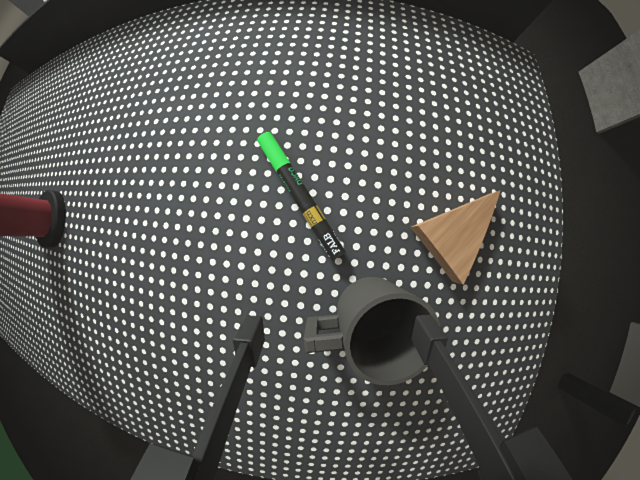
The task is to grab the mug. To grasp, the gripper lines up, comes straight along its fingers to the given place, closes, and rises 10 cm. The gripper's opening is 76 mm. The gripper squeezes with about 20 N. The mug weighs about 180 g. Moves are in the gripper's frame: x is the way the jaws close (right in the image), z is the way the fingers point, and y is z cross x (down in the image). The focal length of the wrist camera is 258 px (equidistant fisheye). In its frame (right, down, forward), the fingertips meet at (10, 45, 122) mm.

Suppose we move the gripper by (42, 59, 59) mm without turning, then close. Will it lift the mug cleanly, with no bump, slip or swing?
Yes

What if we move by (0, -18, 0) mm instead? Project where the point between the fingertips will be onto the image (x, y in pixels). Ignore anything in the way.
(341, 299)

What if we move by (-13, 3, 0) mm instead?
(314, 335)

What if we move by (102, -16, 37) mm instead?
(482, 271)

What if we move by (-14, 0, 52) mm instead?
(313, 287)
